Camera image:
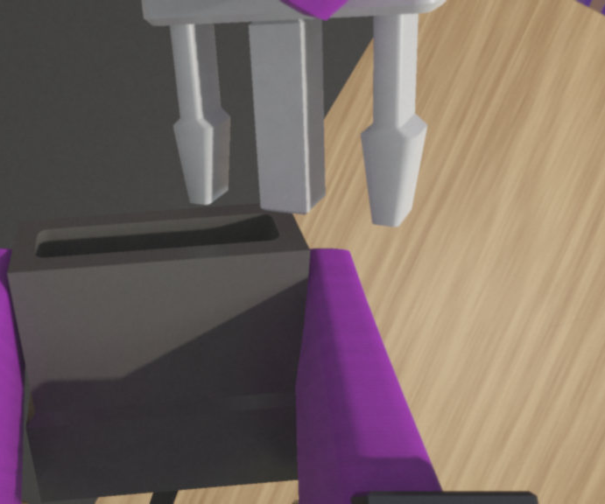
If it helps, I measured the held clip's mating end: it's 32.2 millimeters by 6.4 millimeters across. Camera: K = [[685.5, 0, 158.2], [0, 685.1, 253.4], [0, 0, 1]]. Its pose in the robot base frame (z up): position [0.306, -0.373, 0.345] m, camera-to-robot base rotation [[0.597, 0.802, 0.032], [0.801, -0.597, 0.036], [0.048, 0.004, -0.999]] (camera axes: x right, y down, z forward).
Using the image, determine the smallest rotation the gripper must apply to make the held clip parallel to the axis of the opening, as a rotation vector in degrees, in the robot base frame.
[2, 7, -3]

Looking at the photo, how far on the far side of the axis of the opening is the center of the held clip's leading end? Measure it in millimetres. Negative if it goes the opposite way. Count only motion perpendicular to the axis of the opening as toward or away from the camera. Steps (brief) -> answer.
Leading end at [293, 205], opening at [156, 234]
Gap along the axis ≈ 4.8 mm
Pushed straight in, it lands at [291, 236]
Its miss has a component of 1.5 px to the near side
Scale that way ≈ 3.7 px/mm
Offset = 1.5 / 3.7 = 0.4 mm
Final answer: -0.4

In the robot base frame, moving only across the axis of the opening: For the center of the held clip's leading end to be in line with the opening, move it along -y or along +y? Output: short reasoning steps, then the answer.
Move right ≈ -18.5 mm, along [0.59, 0.79, 0.14]
Move to the far side ≈ 0.4 mm, along [-0.35, 0.41, -0.84]
y: -18.5 × 0.79 + 0.4 × 0.41 = -14.5 mm
Final answer: -y

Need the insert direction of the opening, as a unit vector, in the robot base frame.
[0.72, -0.45, -0.52]

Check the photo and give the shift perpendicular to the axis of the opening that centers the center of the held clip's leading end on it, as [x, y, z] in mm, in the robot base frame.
[-11.1, -14.6, -3.0]

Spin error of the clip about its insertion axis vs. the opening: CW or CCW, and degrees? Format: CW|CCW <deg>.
CW 37

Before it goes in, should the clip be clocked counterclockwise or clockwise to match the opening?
counterclockwise

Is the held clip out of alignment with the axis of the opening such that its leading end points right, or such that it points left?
right

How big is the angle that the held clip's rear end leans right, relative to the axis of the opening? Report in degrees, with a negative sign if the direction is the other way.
-5

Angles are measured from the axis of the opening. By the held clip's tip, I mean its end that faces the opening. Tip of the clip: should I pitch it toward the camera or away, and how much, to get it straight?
Away, 6°

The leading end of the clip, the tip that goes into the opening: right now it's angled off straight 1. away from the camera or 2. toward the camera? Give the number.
2

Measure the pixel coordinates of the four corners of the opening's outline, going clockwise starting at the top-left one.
[38, 230], [270, 212], [281, 239], [33, 258]

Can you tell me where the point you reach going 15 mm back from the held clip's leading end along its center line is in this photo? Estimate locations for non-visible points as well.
[288, 92]

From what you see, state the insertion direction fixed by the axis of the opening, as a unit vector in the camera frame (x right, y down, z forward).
[0.05, 0.85, 0.53]

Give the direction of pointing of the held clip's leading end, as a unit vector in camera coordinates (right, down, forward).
[0.12, 0.90, 0.42]

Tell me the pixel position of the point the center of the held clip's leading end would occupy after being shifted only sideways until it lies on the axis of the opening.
[154, 204]

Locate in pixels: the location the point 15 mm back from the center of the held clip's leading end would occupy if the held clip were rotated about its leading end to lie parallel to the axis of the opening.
[300, 95]

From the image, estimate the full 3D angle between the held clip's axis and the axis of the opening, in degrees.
8°
